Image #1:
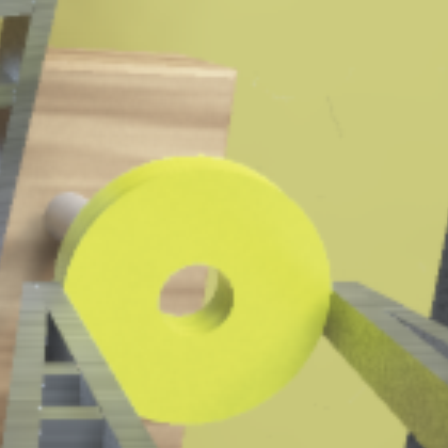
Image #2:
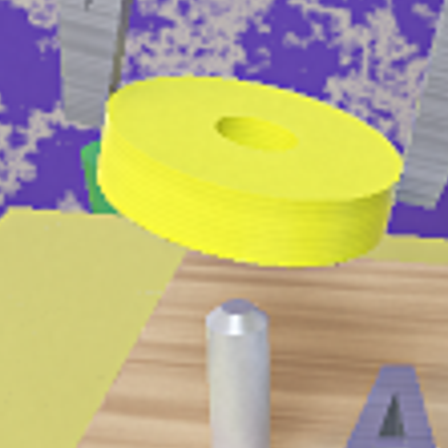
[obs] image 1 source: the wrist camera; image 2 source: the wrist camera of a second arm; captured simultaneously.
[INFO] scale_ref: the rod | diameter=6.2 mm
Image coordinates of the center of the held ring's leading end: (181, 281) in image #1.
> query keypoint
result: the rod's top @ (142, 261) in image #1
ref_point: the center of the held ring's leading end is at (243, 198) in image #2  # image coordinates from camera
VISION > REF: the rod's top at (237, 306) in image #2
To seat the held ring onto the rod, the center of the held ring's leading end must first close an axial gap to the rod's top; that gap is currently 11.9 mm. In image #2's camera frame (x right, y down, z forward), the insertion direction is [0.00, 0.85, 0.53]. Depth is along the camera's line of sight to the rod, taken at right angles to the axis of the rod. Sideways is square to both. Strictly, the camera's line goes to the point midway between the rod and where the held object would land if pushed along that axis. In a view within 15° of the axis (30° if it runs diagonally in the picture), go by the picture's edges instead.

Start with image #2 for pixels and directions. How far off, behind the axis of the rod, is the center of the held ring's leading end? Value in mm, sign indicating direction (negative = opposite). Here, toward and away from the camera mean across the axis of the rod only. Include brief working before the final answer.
Image #2: leading end at (243, 198), rod at (237, 306)
Image #1: leading end at (181, 281), rod at (142, 261)
Let g be the gap along the axis, d the offset away from image #2's camera, and s the offset to the right in image #2
s ≈ 0.9 mm
In image #2 it looks 10.0 mm out along the axis: 0.88 g + 0.47 d = 10.0
In image #1 it looks -0.3 mm across the axis (down is positive): 0.76 d + 0.65 s = -0.3
Solving: g = 12.0 mm, d = -1.2 mm
=> -1.2
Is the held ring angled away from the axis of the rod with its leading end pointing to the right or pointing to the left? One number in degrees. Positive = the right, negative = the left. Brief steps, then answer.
Leading end at (243, 198)
10 mm back along its center line: (264, 96)
If it were straight, that would be at (240, 94)
The difference has a component of 24.0 px to the right
At about 11.28 px/mm, that's 24.0 / 11.28 = 2.1 mm
Its back end leans asin(2.1 / 10) = 12° that way, so its leading end points to the left
=> -12
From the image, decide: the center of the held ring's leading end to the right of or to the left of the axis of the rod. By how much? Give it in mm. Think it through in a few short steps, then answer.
Leading end at (243, 198), rod at (237, 306)
Gap along the axis ≈ 11.9 mm
Pushed straight on, it lands at (246, 312)
Its miss has a component of 9.0 px to the right
Scale that way ≈ 10.26 px/mm
Offset = 9.0 / 10.26 = 0.9 mm
=> 0.9 mm right
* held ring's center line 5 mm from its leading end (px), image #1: (192, 295)
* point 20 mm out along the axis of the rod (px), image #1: (225, 311)
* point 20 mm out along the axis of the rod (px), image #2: (230, 110)
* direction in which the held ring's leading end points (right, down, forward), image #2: [-0.22, 0.83, 0.52]
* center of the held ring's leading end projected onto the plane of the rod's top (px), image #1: (134, 253)
